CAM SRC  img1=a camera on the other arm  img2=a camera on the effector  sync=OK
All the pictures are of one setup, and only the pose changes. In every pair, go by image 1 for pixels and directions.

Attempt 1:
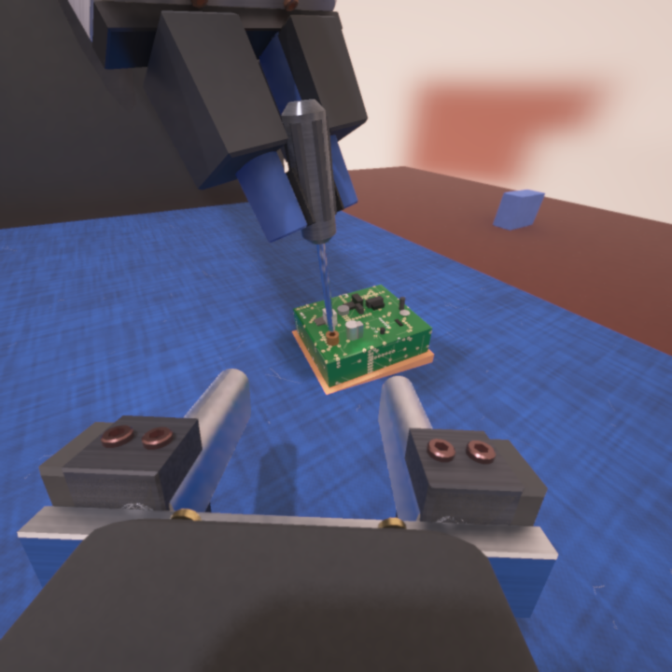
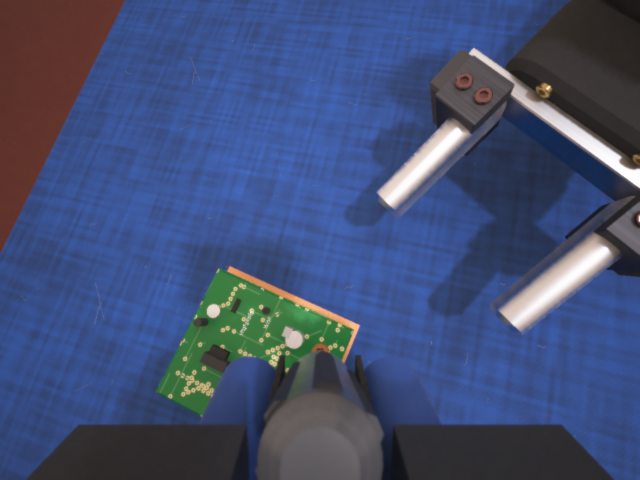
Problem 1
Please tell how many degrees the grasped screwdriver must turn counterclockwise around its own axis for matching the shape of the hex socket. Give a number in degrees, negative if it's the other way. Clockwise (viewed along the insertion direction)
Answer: -8

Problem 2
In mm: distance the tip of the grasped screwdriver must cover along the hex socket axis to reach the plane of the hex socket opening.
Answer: 2.9 mm

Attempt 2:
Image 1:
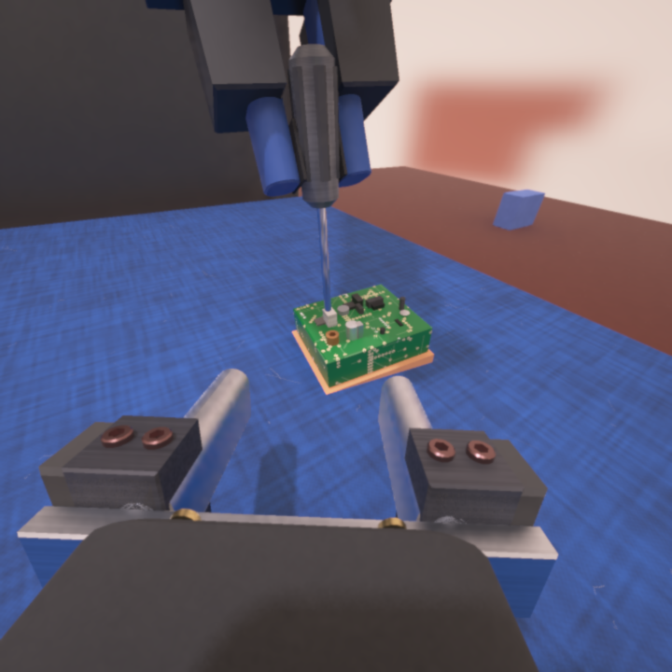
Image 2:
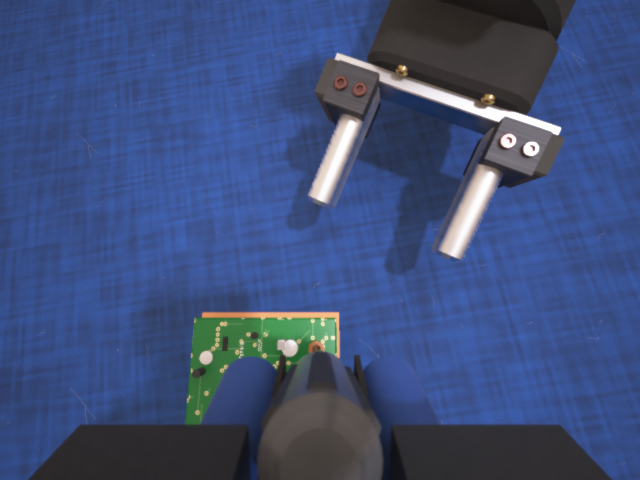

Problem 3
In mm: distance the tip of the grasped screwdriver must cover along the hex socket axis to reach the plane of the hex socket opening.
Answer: 15.8 mm

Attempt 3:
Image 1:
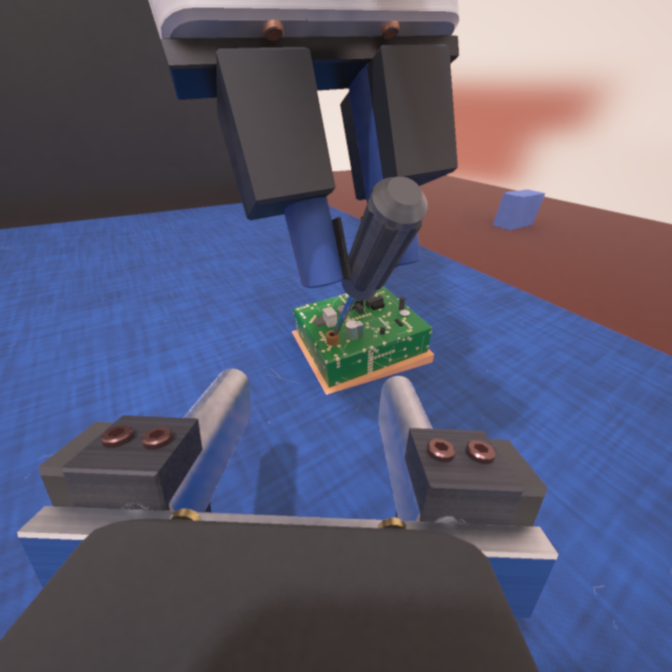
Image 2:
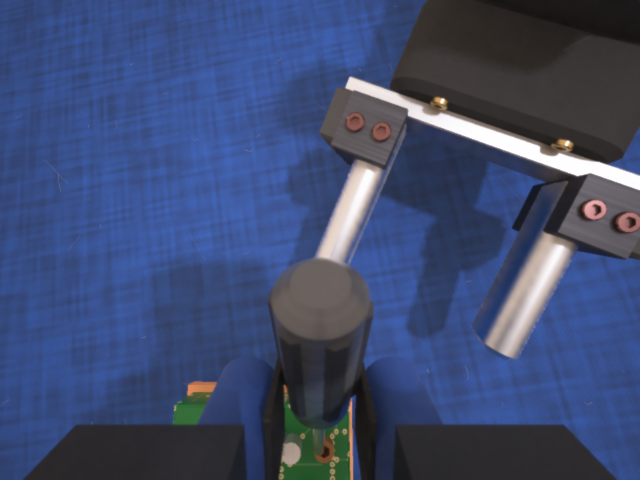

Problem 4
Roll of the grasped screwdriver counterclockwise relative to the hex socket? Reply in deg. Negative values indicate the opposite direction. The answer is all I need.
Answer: 13

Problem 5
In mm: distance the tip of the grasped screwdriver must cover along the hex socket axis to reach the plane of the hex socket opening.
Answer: 1.2 mm

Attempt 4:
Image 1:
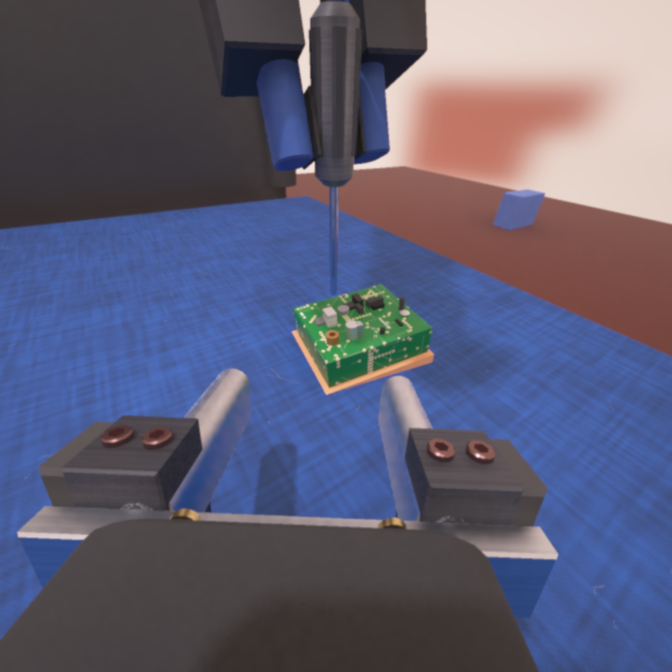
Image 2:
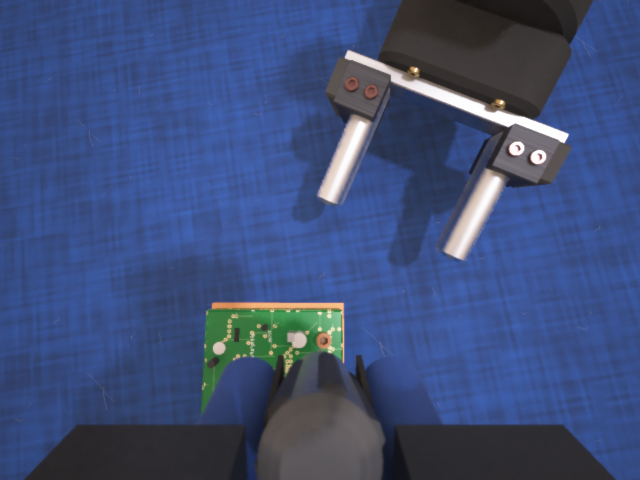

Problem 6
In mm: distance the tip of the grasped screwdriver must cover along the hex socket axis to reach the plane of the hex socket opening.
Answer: 23.9 mm

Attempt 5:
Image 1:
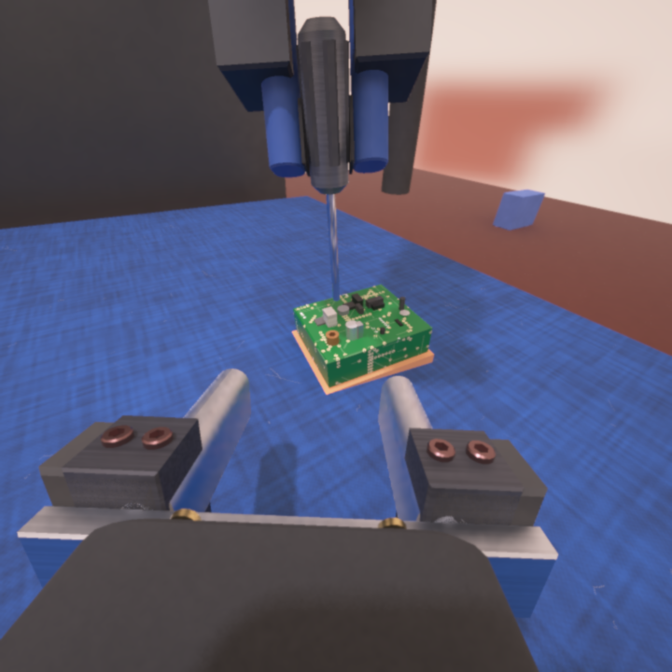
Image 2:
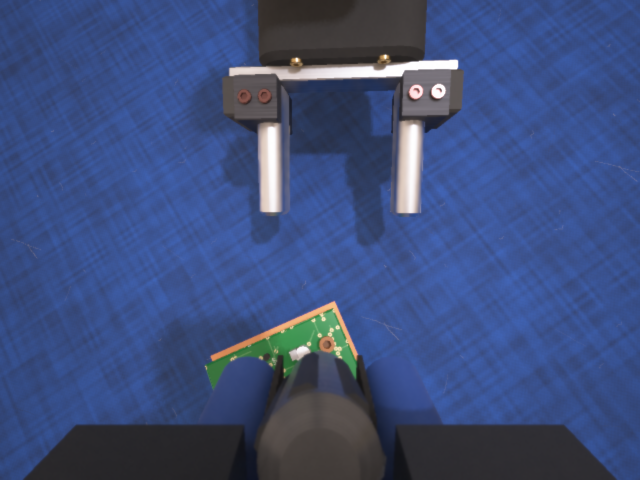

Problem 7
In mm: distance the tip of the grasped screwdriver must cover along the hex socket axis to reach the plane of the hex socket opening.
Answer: 21.1 mm
